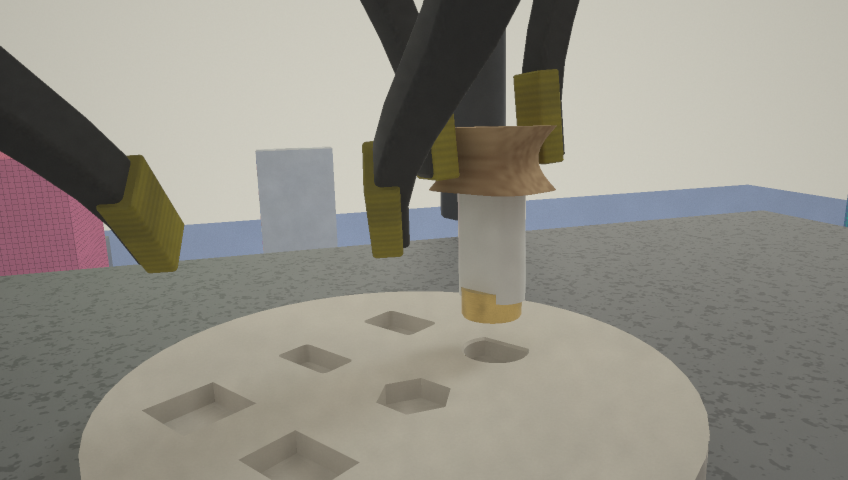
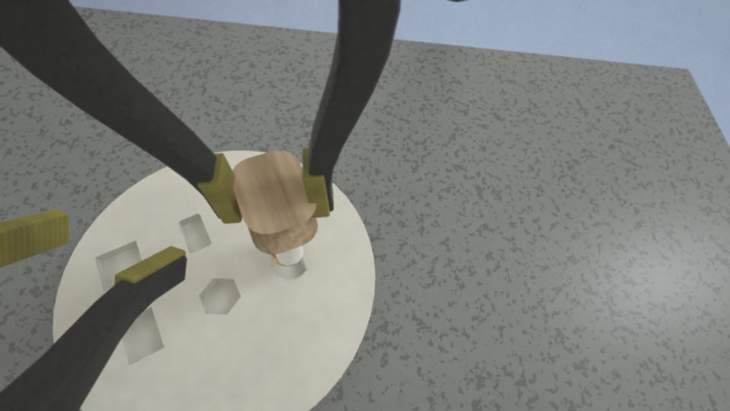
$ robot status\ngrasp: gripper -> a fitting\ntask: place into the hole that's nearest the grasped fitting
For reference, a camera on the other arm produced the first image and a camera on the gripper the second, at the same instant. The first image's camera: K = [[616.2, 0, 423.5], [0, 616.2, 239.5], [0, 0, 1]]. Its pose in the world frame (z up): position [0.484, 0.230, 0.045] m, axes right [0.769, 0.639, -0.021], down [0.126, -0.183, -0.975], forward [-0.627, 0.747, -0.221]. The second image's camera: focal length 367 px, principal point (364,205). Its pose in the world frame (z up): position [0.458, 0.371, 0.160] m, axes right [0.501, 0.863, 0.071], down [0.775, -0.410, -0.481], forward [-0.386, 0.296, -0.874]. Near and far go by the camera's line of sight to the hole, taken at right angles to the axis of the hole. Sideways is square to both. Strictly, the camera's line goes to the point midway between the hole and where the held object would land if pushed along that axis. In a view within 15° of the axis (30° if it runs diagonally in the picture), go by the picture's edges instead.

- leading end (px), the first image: (491,314)
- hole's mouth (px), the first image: (495,349)
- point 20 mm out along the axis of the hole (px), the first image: (495,288)
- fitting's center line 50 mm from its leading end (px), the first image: (490,153)
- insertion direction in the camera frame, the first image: [0.02, 0.98, 0.22]
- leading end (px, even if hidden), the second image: (287,250)
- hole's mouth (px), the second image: (290,261)
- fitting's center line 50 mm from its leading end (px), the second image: (275,200)
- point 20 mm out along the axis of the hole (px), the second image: (285,247)
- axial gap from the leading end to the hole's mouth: 10.7 mm
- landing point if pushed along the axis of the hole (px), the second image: (290,257)
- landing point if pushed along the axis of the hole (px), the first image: (491,346)
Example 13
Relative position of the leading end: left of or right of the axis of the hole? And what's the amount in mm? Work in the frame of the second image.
right, 0.6 mm
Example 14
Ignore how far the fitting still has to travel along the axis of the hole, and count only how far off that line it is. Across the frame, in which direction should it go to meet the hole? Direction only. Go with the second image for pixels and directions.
left
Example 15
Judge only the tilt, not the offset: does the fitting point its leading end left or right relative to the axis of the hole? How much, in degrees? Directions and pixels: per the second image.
left, 1°
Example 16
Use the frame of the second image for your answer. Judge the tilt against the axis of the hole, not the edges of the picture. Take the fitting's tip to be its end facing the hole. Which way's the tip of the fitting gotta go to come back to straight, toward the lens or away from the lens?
Away
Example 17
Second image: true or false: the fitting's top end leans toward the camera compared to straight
false
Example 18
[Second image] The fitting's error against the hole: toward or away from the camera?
Away
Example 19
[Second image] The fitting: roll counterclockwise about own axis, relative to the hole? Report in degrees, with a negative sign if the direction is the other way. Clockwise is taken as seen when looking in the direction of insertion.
-5
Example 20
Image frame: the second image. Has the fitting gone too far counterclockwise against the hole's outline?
No
